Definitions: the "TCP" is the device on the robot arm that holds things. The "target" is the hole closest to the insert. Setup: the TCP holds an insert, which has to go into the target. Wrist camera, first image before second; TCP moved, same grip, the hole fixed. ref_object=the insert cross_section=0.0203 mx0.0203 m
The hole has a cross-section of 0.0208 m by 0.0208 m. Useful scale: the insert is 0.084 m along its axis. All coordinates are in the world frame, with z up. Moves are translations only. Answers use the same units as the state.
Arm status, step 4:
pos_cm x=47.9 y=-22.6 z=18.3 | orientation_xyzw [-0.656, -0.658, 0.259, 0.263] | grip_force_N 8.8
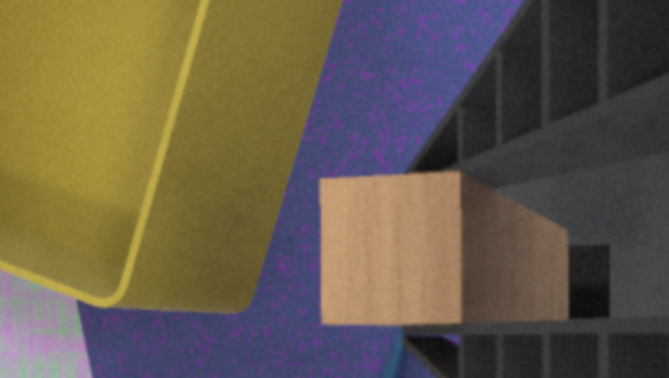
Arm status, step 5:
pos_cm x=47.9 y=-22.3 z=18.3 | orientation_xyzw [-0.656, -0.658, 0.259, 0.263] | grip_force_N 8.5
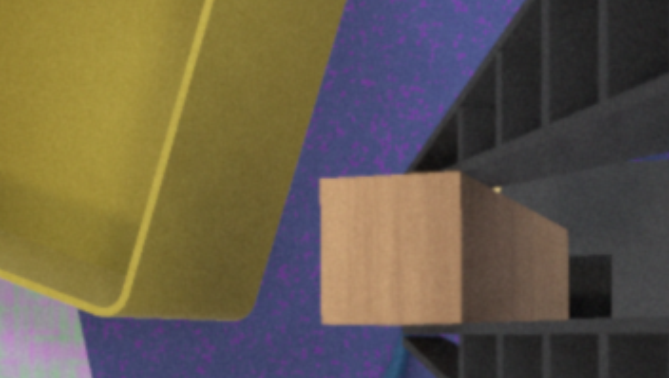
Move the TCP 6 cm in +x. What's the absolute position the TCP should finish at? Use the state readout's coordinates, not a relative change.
x=53.9 y=-22.3 z=18.3
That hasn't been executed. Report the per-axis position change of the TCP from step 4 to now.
x=0.0 y=0.3 z=0.0
